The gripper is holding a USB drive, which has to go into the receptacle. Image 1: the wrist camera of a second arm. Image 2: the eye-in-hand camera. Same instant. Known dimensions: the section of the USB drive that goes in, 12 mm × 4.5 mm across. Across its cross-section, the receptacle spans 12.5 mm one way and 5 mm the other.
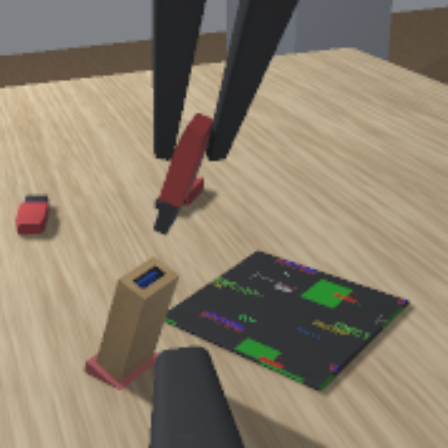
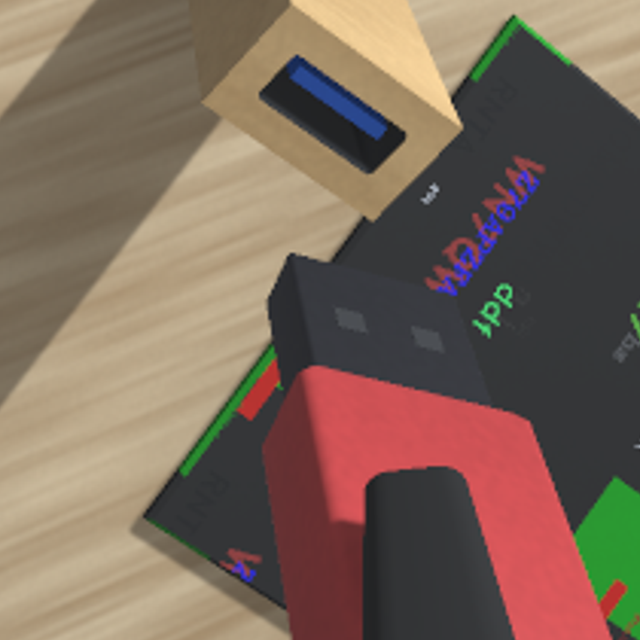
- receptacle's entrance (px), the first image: x=149, y=277
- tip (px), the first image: x=165, y=223
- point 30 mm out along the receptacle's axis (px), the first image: x=170, y=205
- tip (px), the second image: x=359, y=297
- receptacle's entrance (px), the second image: x=333, y=116
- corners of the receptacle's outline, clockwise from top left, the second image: x=295, y=52, x=410, y=135, x=369, y=177, x=255, y=96
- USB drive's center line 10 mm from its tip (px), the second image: x=388, y=406
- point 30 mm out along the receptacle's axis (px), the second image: x=403, y=359
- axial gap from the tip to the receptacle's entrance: 24.3 mm
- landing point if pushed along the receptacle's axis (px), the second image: x=310, y=111
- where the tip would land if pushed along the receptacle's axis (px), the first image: x=147, y=280
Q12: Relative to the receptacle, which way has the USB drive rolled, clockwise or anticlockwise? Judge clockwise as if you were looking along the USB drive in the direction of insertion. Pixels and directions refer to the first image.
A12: anticlockwise
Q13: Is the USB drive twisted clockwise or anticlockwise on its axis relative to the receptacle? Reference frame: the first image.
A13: anticlockwise
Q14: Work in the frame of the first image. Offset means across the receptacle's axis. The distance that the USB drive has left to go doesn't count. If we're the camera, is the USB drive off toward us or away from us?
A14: toward us
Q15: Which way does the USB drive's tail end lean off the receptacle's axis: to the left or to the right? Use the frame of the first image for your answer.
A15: right
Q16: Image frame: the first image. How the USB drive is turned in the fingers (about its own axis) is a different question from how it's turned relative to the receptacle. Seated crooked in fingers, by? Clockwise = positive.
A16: +29°
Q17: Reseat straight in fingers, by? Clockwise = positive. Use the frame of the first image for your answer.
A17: -29°
